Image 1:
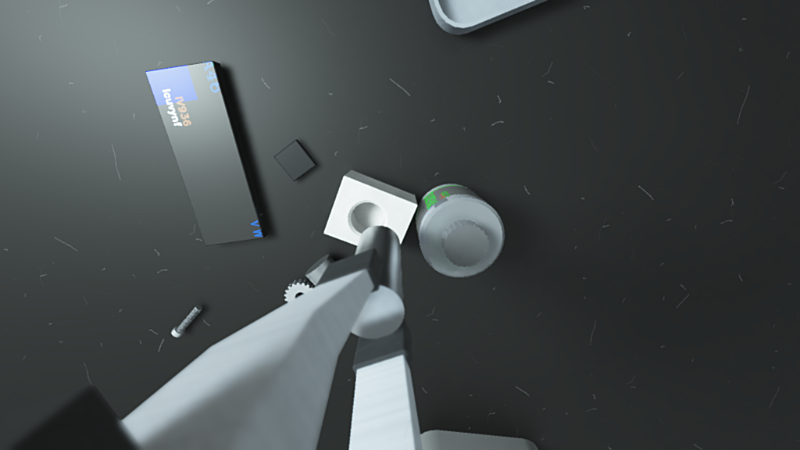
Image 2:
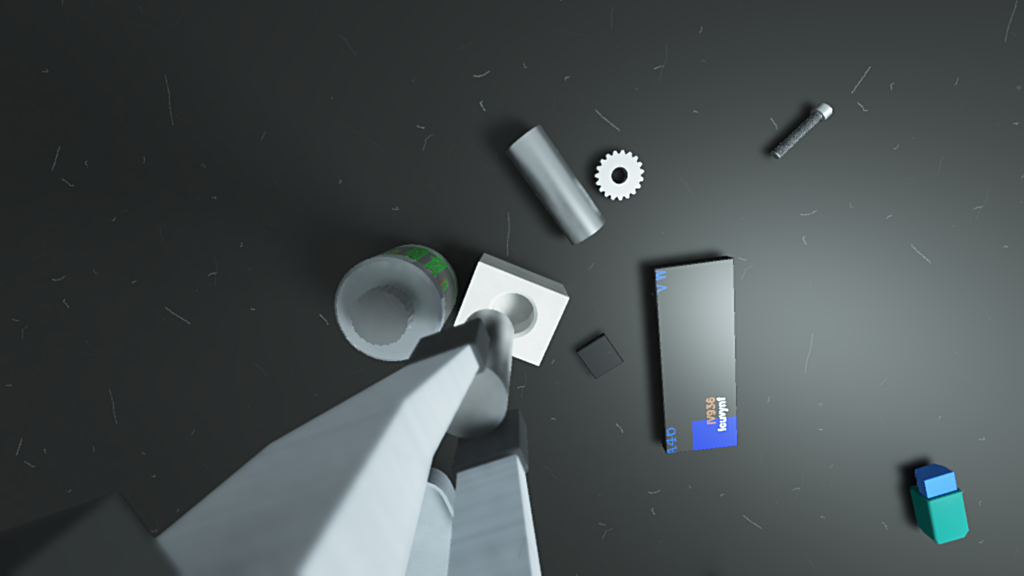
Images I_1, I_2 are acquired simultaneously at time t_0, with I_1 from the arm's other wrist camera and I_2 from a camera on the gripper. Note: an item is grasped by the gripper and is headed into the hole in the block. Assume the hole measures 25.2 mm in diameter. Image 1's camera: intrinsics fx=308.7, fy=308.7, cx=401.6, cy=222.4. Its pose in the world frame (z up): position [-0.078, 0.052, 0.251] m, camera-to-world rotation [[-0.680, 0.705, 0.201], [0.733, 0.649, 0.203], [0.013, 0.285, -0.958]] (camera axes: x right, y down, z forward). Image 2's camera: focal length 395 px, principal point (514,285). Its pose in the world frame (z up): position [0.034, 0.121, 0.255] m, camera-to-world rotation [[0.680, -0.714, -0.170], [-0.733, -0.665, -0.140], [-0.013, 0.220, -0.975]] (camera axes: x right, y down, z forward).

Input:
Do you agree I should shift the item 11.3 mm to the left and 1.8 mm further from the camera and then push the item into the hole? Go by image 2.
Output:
No. That move goes the wrong way. Swing the item's back end 2° further from the camera, pivoting on its tip. Shift the item 11.3 mm to the right and 1.8 mm further from the camera. Then slide it straight in.
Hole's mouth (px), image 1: (367,219)
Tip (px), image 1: (379,244)
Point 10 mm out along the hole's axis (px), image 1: (366,223)
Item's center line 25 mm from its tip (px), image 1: (377,263)
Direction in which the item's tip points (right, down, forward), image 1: [-0.03, -0.32, 0.95]
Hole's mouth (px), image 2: (512,314)
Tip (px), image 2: (487,334)
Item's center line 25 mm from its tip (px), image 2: (482,352)
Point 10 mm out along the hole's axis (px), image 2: (512,319)
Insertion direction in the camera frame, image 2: [0.01, -0.22, 0.98]
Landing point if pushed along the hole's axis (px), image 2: (493,308)
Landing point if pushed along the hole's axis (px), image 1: (382,224)
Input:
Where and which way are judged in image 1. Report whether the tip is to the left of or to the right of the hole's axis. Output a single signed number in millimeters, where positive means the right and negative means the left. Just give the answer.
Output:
+11.4
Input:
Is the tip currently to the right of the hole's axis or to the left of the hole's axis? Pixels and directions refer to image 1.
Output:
Right
